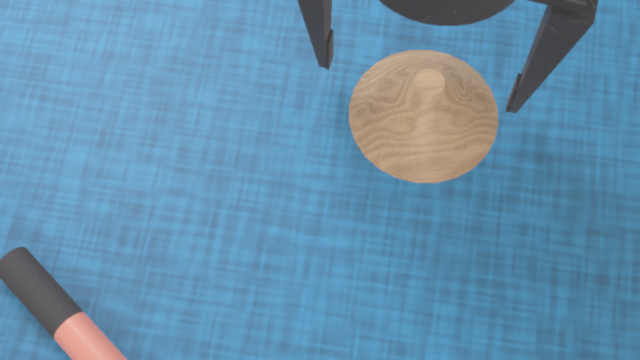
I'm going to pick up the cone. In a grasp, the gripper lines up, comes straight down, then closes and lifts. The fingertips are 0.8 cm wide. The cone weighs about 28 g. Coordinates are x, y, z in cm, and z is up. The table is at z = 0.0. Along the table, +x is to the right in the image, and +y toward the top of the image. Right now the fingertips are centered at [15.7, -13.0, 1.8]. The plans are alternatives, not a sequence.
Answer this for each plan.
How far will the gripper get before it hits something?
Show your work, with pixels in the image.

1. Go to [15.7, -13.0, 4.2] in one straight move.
Path of the gripper's tip: [418, 83] to [423, 56]
Height above the table: 1.8 cm to 4.2 cm
Nothing is in the way.
Answer: All the way

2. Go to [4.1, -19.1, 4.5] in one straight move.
Path of the gripper's tip: [418, 83] to [140, 187]
Height above the table: 1.8 cm to 4.5 cm
Nothing is in the way.
Answer: All the way
